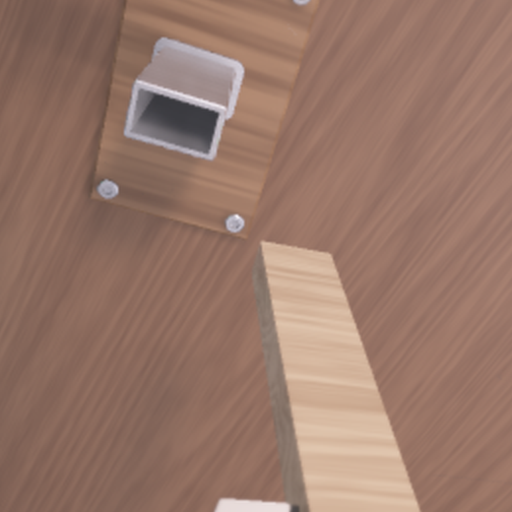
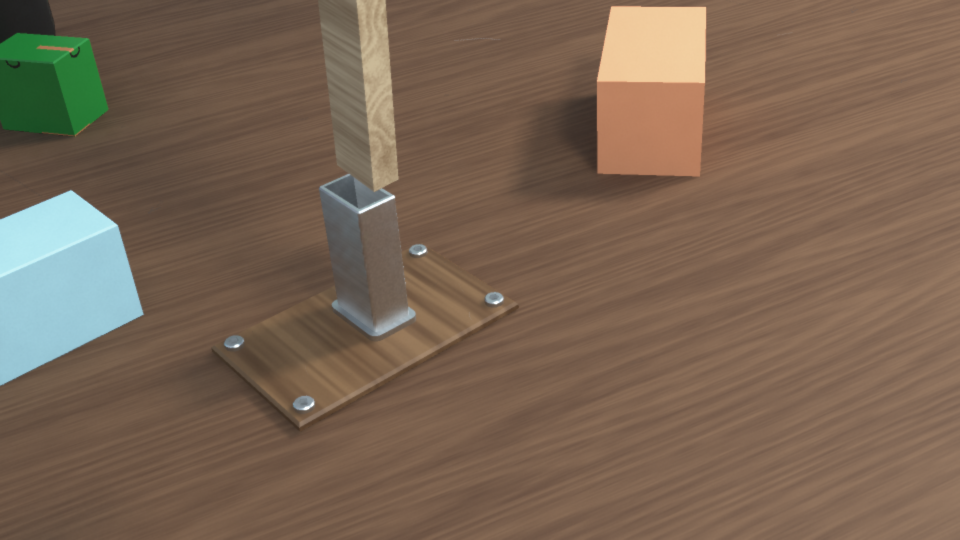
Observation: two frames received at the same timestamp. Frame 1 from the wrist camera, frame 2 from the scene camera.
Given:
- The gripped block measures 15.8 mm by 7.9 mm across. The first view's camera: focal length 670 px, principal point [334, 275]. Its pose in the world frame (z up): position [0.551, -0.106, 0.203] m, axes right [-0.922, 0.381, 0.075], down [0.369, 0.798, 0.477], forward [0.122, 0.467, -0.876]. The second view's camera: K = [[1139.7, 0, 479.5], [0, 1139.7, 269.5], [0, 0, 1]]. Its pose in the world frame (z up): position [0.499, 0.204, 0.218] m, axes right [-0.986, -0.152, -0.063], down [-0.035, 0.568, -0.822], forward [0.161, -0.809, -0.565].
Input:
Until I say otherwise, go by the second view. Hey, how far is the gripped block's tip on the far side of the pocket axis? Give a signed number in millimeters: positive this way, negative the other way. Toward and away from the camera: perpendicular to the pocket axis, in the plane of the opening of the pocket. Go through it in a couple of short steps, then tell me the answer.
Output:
The second view: tip at [367, 175], pocket at [356, 191]
The first view: tip at [290, 260], pocket at [174, 122]
Let g be the gap along the axis, d the offset away from the second view's camera, and s the offset to the right in the second view
s ≈ 3.8 mm
In the second view it looks 3.7 mm out along the axis: 0.87 g + 0.5 d = 3.7
In the first view it looks 34.2 mm across the axis (right is positive): -0.94 d + 0.33 s = 34.2
Solving: g = 24.4 mm, d = -35.0 mm
=> -35.0
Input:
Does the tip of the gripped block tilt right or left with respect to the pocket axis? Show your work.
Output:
Tip at [367, 175]
30 mm back along its center line: [358, 75]
If it were straight, that would be at [353, 68]
The difference has a component of 4.1 px right
At about 4.13 px/mm, that's 4.1 / 4.13 = 1.0 mm
Its rear end leans asin(1.0 / 30) = 2° that way, so its tip points left
=> Left
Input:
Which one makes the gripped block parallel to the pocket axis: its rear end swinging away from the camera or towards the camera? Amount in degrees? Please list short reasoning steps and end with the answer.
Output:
If it were straight, the gripped block would be seen about 61° from end-on
It's seen about 54° from end-on
Its rear end leans 61 - 54 = 7° towards the camera, so its tip points away from the camera
=> Away, 7°
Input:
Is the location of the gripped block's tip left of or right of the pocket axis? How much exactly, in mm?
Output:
Right, 3.8 mm
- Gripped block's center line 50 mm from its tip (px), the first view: [331, 426]
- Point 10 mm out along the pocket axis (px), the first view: [168, 134]
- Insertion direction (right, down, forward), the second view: [0.06, 0.82, 0.57]
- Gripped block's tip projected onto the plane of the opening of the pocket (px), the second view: [378, 253]
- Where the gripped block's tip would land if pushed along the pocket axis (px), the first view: [289, 216]
